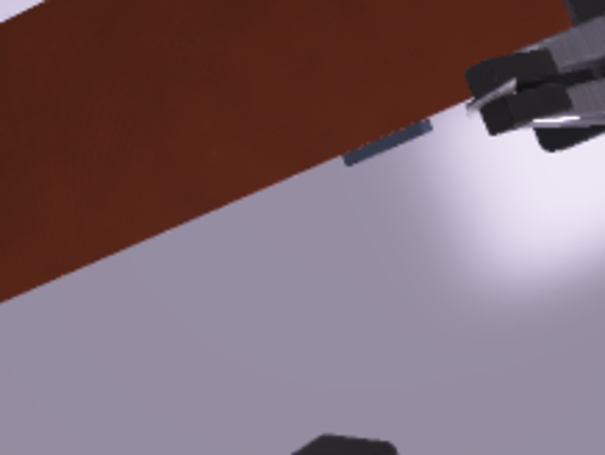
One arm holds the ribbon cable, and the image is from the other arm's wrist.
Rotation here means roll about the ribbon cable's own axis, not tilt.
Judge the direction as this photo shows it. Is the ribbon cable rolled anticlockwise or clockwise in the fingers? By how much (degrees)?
10° anticlockwise

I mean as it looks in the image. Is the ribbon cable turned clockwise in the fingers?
No
